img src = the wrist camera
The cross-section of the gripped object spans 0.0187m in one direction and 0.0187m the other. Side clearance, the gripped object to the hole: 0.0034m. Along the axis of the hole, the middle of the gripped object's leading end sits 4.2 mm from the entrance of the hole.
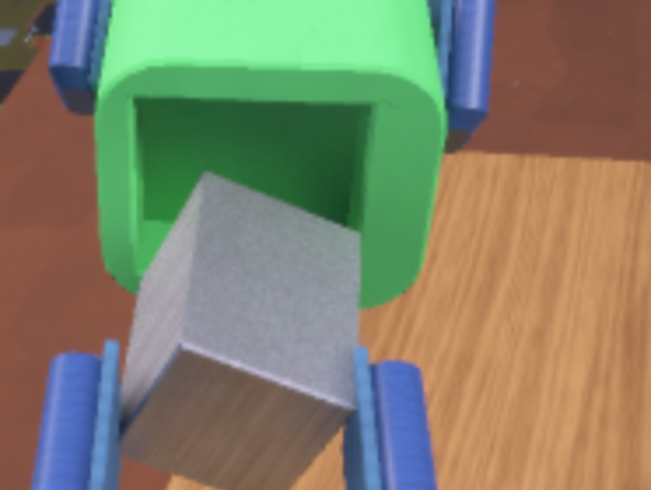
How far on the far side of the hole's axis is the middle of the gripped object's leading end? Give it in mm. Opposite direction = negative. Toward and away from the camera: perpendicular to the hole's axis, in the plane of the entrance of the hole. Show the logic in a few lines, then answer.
Leading end at [247, 255], hole at [248, 194]
Gap along the axis ≈ 4.2 mm
Pushed straight in, it lands at [247, 231]
Its miss has a component of 36.5 px away from the camera
Scale that way ≈ 6.56 px/mm
Offset = 36.5 / 6.56 = 5.6 mm
So: 5.6
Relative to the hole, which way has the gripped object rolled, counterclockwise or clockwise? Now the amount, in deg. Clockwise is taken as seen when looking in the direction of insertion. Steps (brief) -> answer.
Across its leading end, its midline runs from [172, 226] to [321, 284]
Matched to the hole, that would run from [165, 249] to [330, 261]
So it's rolled about 23° clockwise
So: clockwise, 23°
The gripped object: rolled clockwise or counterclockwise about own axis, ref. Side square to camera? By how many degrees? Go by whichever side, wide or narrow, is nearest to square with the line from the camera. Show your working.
Across its leading end, its midline runs from [172, 226] to [321, 284]
Square to the camera, that would run from [165, 247] to [329, 263]
So it's rolled about 21° clockwise
So: clockwise, 21°
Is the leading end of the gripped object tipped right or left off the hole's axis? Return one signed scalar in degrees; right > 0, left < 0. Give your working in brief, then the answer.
Leading end at [247, 255]
20 mm back along its center line: [234, 388]
If it were straight, that would be at [245, 389]
The difference has a component of 10.8 px left
At about 9.79 px/mm, that's 10.8 / 9.79 = 1.1 mm
Its rear end leans asin(1.1 / 20) = 3° that way, so its leading end points right
So: 3
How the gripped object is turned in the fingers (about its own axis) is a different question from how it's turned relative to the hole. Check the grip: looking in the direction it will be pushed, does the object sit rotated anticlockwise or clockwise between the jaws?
It sits rotated clockwise between the jaws.
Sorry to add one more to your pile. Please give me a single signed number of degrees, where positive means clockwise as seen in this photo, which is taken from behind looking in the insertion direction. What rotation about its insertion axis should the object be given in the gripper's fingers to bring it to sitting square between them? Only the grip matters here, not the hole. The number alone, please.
-23
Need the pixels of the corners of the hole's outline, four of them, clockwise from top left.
[133, 100], [371, 107], [350, 279], [138, 272]
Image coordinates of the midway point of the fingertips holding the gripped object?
[234, 394]
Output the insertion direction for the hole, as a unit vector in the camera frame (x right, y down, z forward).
[0.04, -0.66, 0.75]
